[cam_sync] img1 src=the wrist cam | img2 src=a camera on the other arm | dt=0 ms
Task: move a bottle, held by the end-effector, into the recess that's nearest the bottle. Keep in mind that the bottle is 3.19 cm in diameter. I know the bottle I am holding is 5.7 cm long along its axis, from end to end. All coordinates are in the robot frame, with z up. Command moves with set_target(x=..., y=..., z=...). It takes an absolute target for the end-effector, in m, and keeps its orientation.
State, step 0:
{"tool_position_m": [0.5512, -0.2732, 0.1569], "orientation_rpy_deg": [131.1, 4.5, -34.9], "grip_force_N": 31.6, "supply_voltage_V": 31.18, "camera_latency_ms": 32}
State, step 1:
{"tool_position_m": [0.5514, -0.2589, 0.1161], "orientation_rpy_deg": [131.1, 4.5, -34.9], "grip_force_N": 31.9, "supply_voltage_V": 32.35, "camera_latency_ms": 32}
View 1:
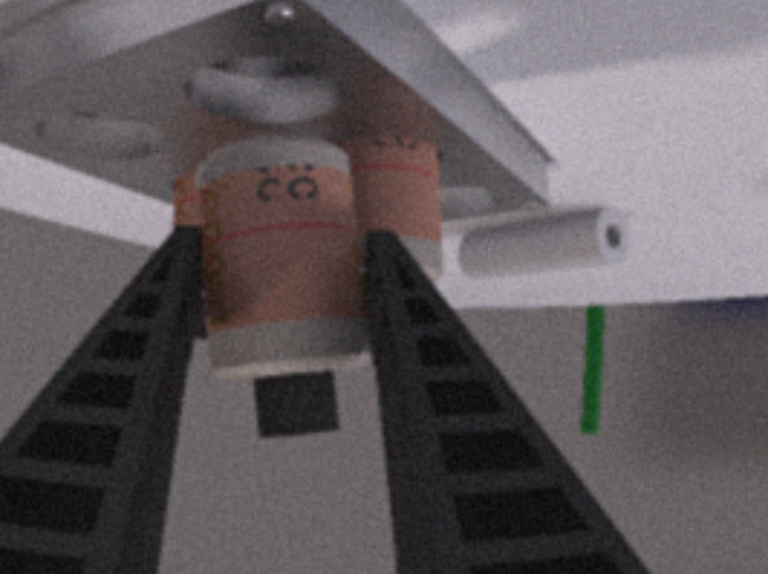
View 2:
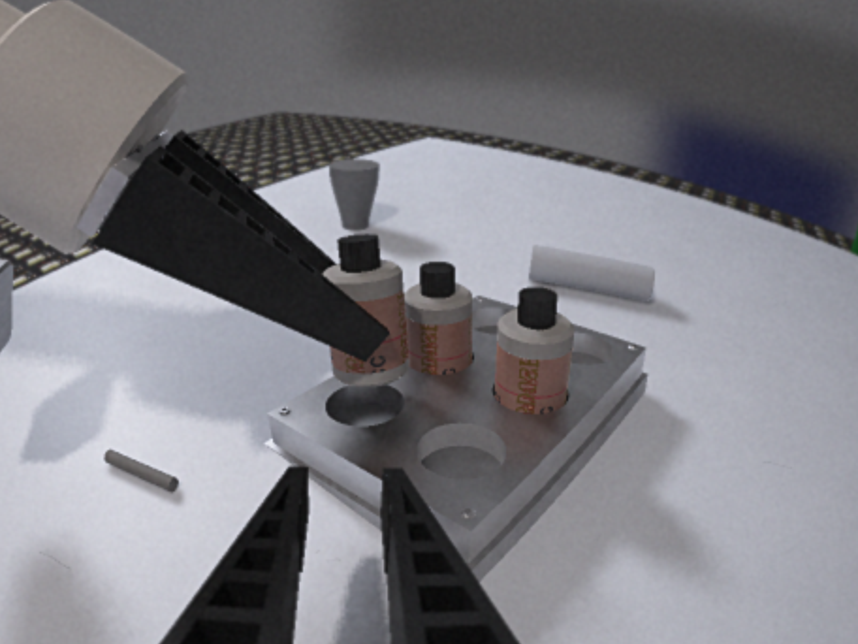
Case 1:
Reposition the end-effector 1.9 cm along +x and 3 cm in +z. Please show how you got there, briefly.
Now at [0.5514, -0.2589, 0.1161]
Move by [0.0190, 0.0000, 0.0300]
x: 0.5514 + 0.0190 = 0.5704
y: -0.2589 + 0.0000 = -0.2589
z: 0.1161 + 0.0300 = 0.1461
Answer: set_target(x=0.5704, y=-0.2589, z=0.1461)
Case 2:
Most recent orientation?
[131.1, 4.5, -34.9]
